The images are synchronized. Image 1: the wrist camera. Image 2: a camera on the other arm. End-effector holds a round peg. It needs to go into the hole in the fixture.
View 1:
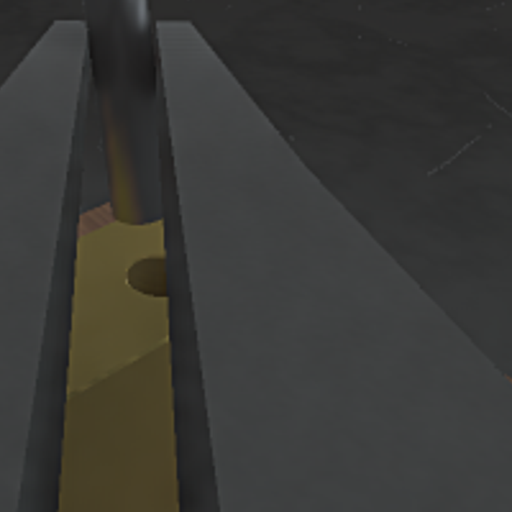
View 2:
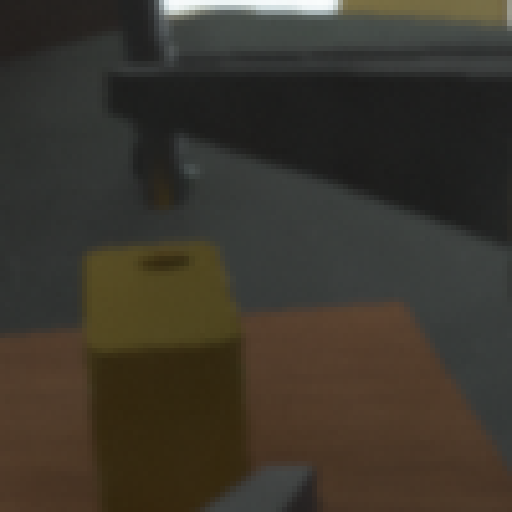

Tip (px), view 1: (141, 208)
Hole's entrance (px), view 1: (161, 274)
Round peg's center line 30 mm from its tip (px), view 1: (117, 18)
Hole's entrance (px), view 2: (164, 261)
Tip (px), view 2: (166, 201)
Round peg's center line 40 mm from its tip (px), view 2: (142, 5)
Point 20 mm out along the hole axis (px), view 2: (158, 167)
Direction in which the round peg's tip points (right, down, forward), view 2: [0.02, 0.84, 0.54]
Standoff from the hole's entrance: 14.3 mm
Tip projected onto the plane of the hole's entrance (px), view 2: (170, 269)
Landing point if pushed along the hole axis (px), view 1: (140, 290)
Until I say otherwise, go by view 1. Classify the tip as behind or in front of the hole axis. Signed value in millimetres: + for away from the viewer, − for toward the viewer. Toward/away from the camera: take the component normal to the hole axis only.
-4.5
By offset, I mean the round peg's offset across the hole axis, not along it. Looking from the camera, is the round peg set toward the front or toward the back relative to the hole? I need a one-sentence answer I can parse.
It is set toward the front.
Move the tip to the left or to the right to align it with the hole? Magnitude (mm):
Right, 3.3 mm
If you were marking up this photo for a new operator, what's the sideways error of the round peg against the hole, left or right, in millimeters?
Left, 3.3 mm
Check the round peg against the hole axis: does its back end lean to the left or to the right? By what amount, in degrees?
Left, 7°
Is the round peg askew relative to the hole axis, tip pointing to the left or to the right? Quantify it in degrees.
Right, 7°
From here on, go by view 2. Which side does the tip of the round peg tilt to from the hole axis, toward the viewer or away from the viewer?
Away
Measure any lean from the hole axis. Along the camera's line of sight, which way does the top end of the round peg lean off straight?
Toward the camera
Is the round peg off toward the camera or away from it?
toward
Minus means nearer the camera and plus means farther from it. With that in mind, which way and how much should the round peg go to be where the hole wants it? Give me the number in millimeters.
+5.4 mm
